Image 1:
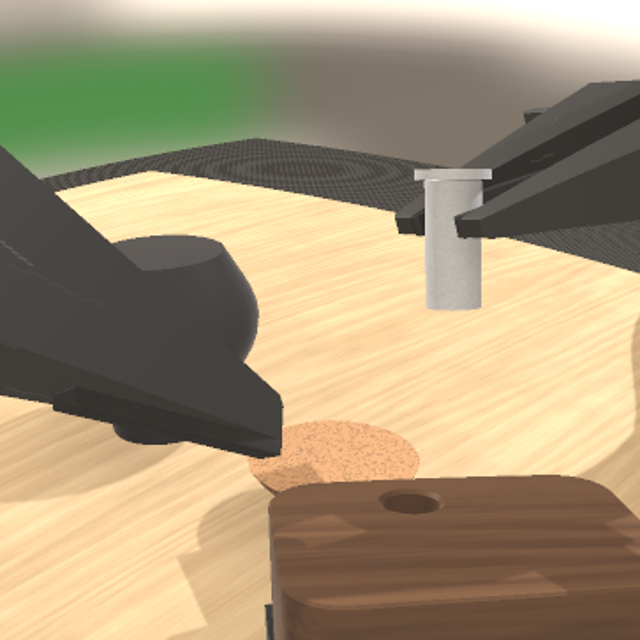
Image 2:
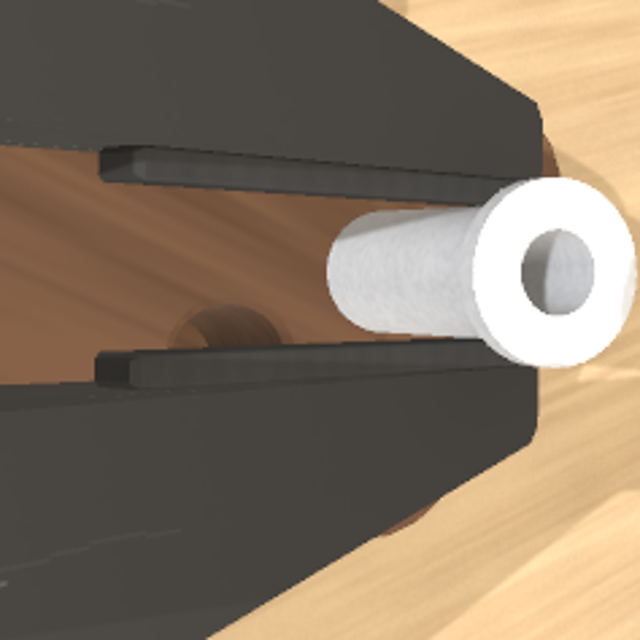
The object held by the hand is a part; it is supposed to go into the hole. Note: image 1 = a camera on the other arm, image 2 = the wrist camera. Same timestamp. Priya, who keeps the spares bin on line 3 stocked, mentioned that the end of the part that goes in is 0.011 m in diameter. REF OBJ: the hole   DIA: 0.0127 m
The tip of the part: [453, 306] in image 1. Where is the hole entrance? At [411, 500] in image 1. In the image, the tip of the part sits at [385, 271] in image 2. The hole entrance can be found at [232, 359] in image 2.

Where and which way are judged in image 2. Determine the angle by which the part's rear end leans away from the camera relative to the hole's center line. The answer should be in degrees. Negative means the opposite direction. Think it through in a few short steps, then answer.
If it were straight, the part would be seen about 26° from end-on
It's seen about 27° from end-on
Its rear end leans 27 - 26 = 1° away from the camera, so its leading end points towards the camera
Final answer: 1
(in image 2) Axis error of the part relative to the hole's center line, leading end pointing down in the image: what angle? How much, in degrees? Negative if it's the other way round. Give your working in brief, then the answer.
Leading end at [385, 271]
20 mm back along its center line: [505, 272]
If it were straight, that would be at [498, 254]
The difference has a component of 18.0 px down in the image
At about 12.27 px/mm, that's 18.0 / 12.27 = 1.5 mm
Its rear end leans asin(1.5 / 20) = 4° that way, so its leading end points up in the image
Final answer: -4
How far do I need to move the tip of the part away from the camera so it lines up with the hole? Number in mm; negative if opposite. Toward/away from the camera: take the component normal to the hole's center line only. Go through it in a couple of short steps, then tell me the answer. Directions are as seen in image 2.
Image 2: leading end at [385, 271], hole at [232, 359]
Image 1: leading end at [453, 306], hole at [411, 500]
Let g be the gap along the axis, d the offset away from image 2's camera, and s the offset downward in image 2
s ≈ -7.2 mm
In image 2 it looks 13.1 mm out along the axis: 0.35 g + 0.93 d + 0.05 s = 13.1
In image 1 it looks 39.2 mm out along the axis: 0.93 g - 0.26 d + 0.28 s = 39.2
Solving: g = 43.8 mm, d = -2.0 mm
Final answer: 2.0
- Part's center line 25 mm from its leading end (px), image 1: [453, 182]
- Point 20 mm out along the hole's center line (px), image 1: [415, 413]
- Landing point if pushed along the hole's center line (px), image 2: [204, 298]
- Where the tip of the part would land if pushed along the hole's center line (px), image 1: [441, 508]
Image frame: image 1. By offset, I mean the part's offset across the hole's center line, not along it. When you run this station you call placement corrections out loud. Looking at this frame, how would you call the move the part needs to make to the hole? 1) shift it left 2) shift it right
1
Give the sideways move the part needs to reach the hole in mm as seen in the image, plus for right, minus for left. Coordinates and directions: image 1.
-6.6 mm
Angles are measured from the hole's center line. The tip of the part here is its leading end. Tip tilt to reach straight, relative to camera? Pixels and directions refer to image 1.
2° away from the camera.
